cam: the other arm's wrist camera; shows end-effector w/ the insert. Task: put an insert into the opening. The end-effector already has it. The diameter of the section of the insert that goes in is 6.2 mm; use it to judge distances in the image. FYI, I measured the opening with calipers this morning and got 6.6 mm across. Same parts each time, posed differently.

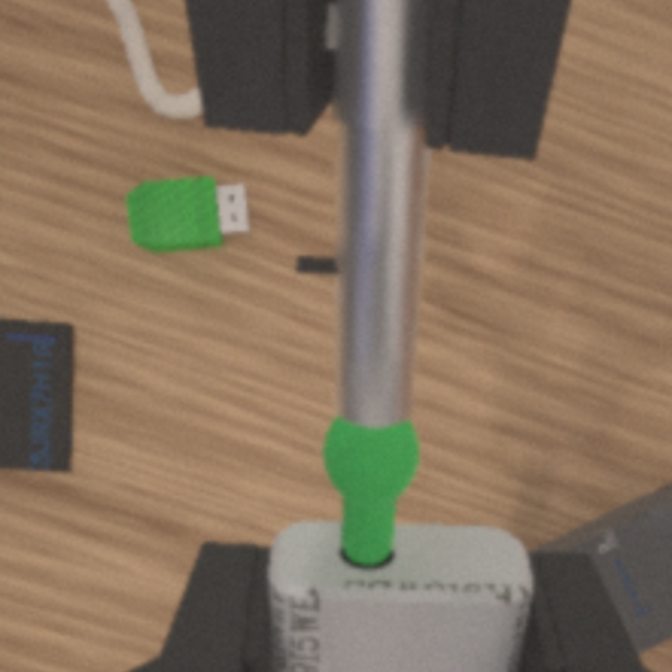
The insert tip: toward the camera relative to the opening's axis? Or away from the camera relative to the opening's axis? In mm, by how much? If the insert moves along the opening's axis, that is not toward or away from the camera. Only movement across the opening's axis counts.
0 mm
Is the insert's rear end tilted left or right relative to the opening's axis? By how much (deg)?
0 degrees

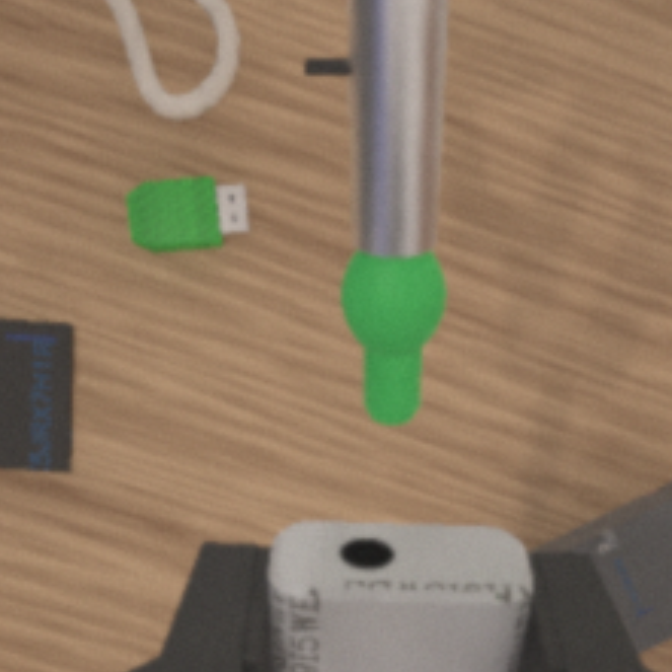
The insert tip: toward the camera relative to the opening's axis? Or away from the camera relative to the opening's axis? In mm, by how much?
away, 3 mm
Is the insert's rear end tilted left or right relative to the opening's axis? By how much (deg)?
left, 3 degrees

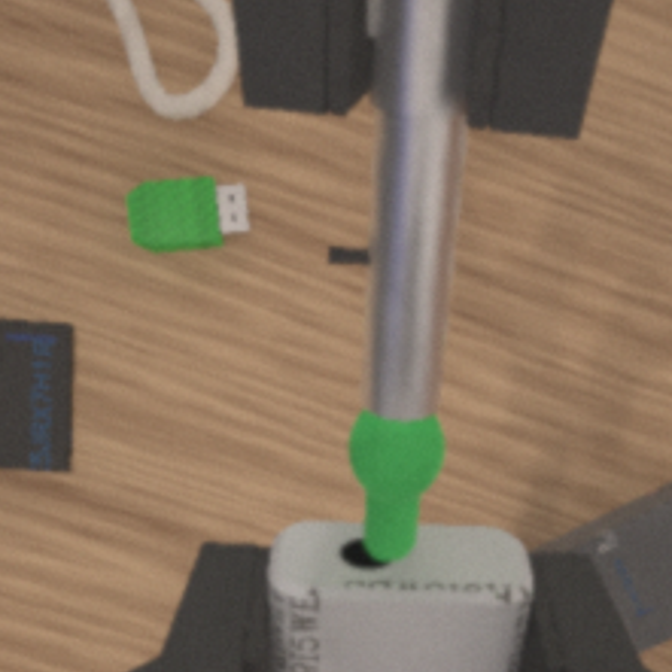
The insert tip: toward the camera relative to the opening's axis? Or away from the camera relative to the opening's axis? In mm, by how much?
toward, 1 mm
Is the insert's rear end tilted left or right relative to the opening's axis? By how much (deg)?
0 degrees

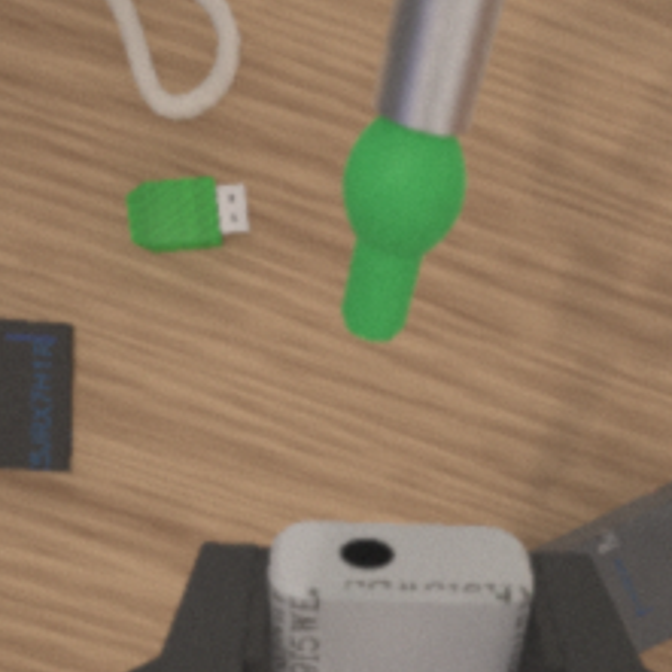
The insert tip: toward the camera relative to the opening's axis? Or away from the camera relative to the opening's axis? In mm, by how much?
toward, 6 mm
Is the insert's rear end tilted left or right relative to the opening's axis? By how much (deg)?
right, 10 degrees

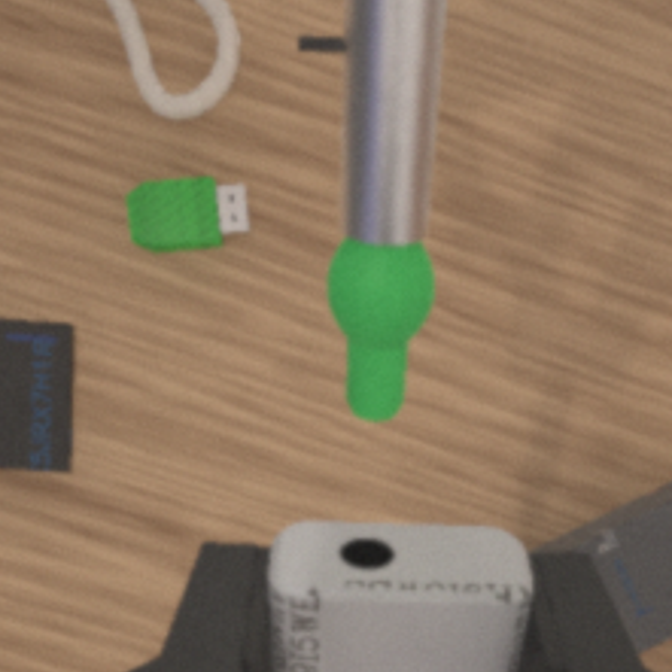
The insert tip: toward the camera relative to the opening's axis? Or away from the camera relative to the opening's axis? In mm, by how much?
0 mm
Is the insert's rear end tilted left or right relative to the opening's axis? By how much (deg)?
0 degrees

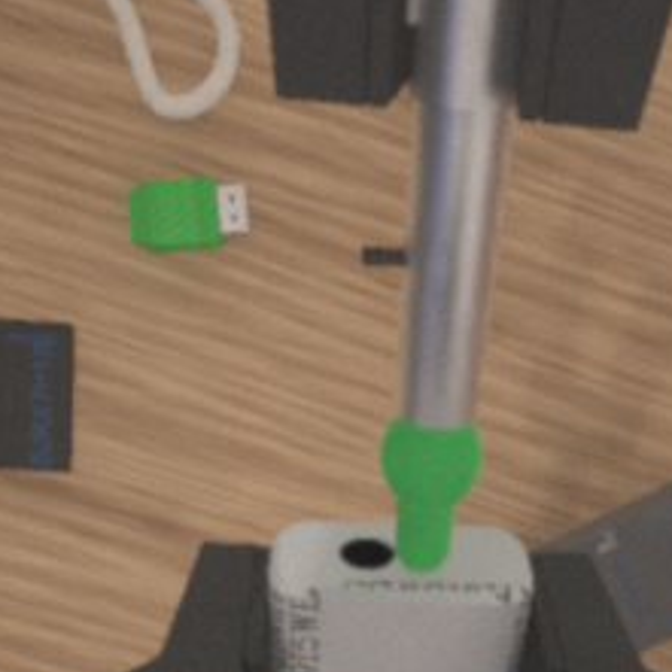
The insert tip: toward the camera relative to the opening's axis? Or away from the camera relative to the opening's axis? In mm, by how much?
toward, 5 mm
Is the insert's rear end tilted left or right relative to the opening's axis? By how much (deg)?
0 degrees

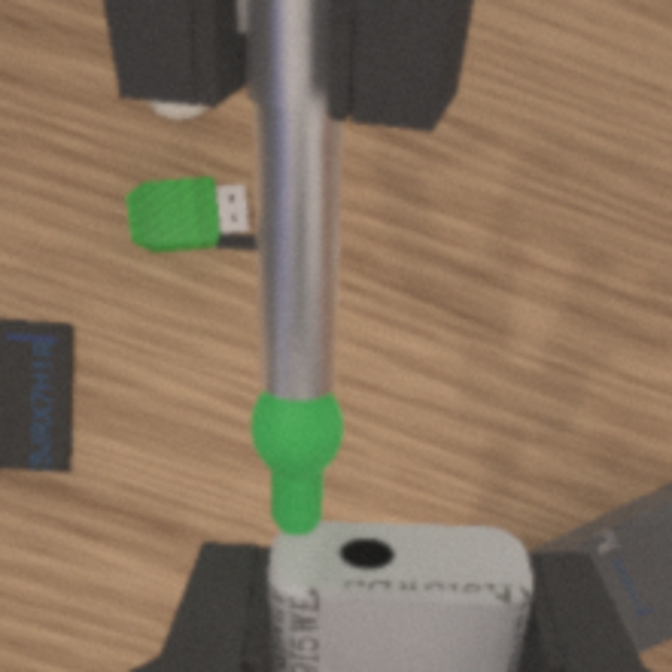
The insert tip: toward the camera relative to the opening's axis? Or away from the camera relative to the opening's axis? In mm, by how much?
away, 5 mm
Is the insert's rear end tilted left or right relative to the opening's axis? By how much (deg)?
0 degrees

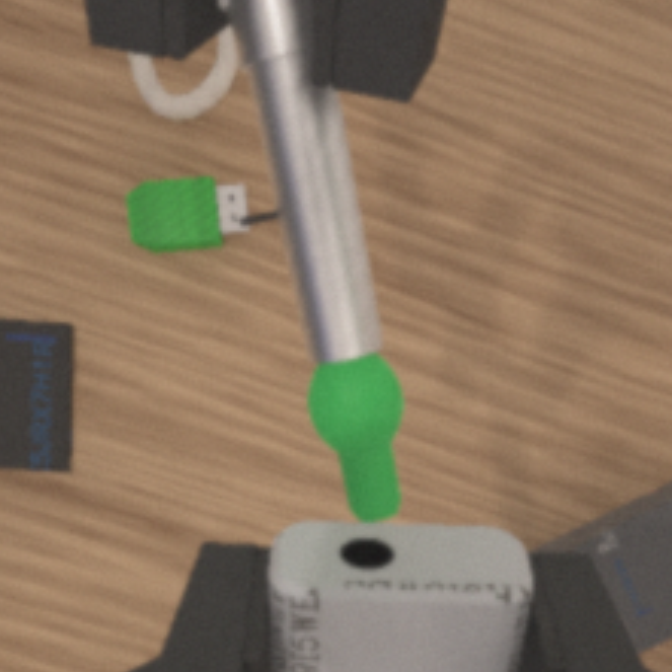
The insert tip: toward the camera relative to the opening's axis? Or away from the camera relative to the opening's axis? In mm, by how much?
away, 1 mm
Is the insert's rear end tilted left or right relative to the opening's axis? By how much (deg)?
left, 14 degrees
